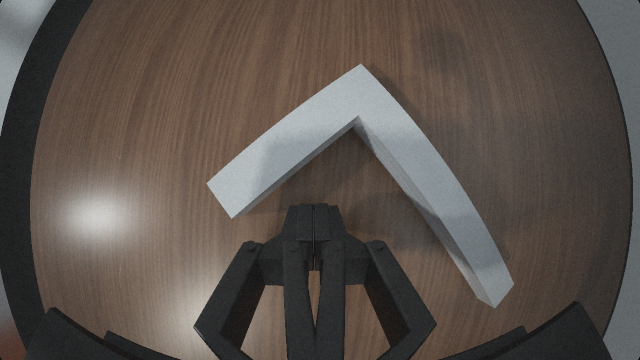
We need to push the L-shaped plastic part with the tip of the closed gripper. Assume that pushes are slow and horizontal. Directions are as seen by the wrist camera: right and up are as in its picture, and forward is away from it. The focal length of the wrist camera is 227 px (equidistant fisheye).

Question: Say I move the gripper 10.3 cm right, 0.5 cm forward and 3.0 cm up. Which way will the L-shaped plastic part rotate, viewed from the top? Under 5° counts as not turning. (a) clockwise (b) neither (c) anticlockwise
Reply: b
